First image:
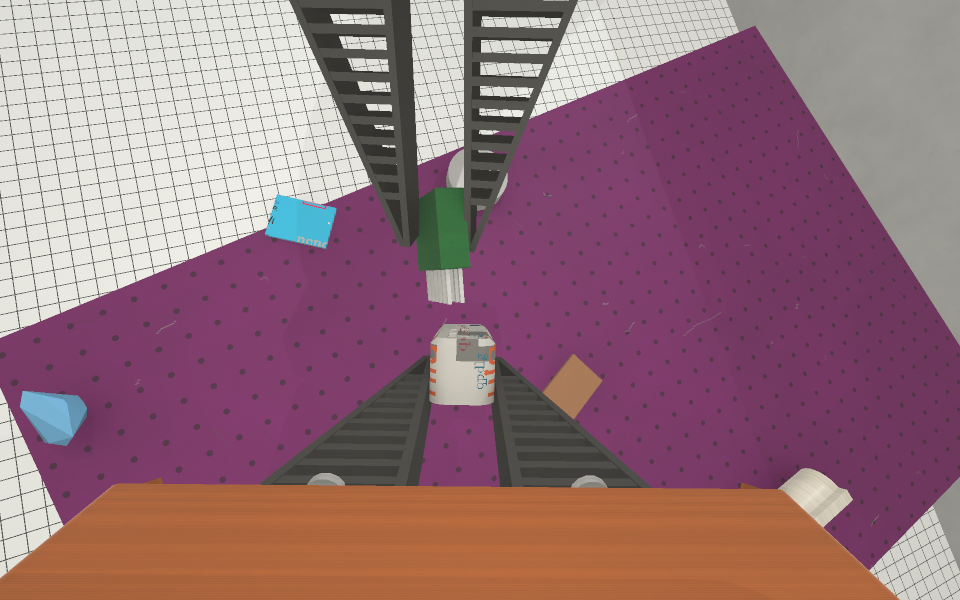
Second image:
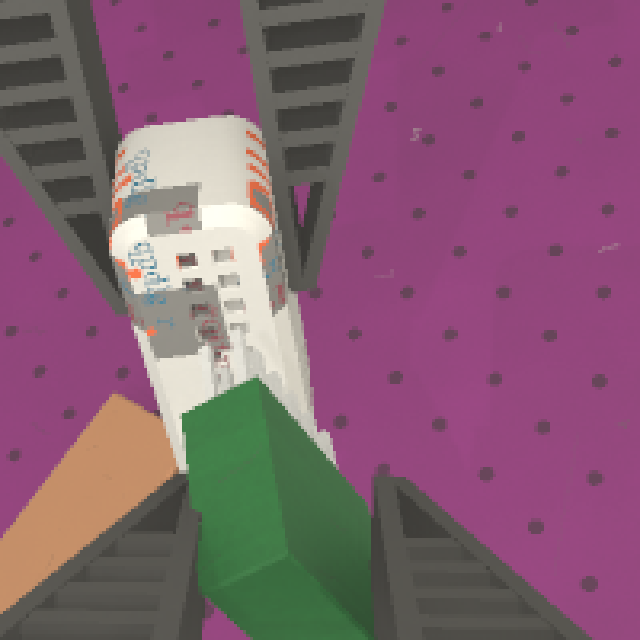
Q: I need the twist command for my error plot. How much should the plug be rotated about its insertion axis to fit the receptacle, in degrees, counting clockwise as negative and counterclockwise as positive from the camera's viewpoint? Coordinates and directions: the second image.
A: -21°
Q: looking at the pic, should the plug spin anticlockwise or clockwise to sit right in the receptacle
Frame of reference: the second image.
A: clockwise
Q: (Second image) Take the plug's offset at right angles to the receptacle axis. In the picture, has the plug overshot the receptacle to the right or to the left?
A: It has overshot to the right.
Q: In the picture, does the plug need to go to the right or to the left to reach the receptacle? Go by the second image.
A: It needs to go to the left.
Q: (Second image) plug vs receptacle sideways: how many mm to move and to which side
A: 5 mm, left
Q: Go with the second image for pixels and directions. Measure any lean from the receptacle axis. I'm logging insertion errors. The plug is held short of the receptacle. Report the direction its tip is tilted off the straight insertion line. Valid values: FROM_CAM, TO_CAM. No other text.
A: FROM_CAM
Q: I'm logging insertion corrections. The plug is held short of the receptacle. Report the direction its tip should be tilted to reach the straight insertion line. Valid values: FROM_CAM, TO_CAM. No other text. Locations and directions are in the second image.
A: TO_CAM
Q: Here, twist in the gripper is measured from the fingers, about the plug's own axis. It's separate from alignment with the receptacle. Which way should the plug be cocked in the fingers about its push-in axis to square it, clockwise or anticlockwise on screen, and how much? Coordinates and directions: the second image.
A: clockwise, 30°
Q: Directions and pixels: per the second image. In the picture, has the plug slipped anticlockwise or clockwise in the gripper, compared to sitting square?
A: anticlockwise
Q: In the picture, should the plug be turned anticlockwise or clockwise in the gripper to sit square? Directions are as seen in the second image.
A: clockwise
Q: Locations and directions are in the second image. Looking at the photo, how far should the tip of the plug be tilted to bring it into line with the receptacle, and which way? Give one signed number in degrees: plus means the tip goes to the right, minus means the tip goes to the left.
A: 5°
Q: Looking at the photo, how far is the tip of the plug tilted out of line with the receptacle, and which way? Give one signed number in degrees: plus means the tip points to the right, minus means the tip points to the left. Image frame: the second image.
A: -5°
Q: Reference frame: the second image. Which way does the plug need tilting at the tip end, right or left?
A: Right
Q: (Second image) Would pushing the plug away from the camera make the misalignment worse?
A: Yes
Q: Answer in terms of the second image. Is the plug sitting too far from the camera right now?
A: Yes
